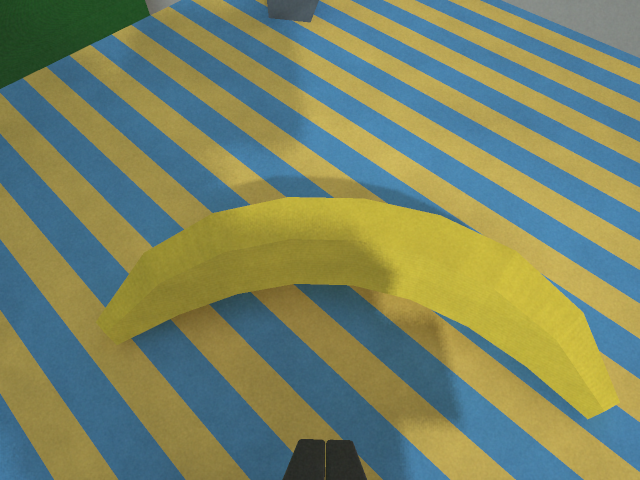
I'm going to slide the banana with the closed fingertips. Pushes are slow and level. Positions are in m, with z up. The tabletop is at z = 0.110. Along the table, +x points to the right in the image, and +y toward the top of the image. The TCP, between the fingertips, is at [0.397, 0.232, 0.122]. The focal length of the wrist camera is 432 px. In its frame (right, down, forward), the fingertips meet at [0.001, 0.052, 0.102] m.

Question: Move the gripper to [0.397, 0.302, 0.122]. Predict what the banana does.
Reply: It slides, and turns clockwise by about 20° (seen from above).
